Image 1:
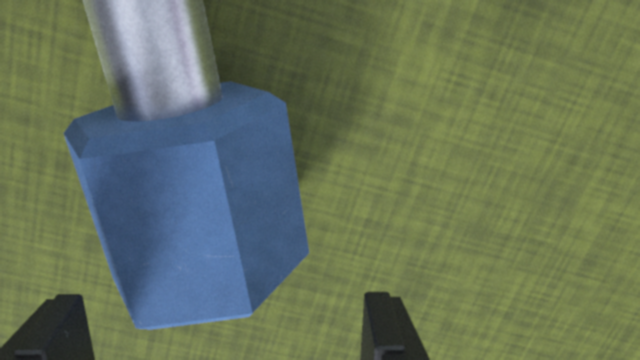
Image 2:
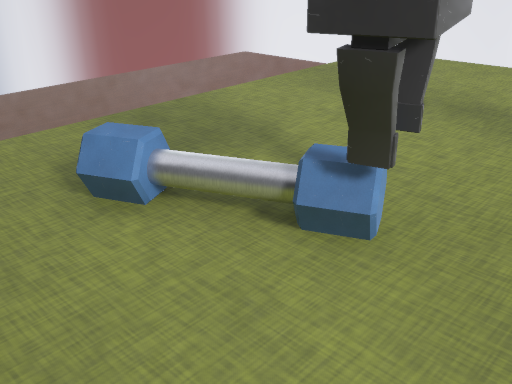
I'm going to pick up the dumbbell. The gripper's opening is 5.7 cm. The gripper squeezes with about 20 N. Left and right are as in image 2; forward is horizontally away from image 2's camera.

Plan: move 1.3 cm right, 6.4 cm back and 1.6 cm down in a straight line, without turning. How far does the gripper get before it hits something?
All the way
